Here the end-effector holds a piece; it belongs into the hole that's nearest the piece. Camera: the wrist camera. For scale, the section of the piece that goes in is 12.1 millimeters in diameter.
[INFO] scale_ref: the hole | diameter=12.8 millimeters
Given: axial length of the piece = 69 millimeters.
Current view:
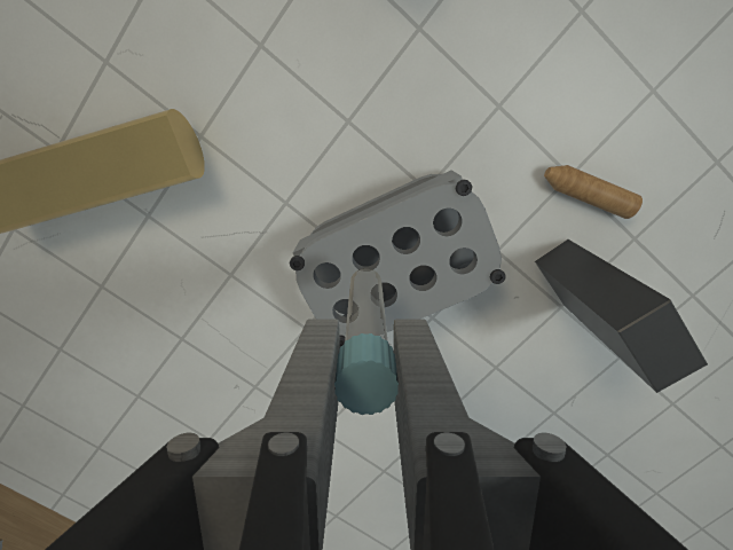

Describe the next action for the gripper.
It's lined up and straight, so slide it straight in.
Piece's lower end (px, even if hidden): (366, 282)
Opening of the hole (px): (366, 258)
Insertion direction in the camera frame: [0.00, -0.34, 0.94]
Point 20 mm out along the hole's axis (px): (366, 273)
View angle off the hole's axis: 18°
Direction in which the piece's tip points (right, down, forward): [0.00, -0.34, 0.94]
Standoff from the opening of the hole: 30 mm
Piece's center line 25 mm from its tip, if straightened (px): (365, 309)
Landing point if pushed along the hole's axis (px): (366, 258)
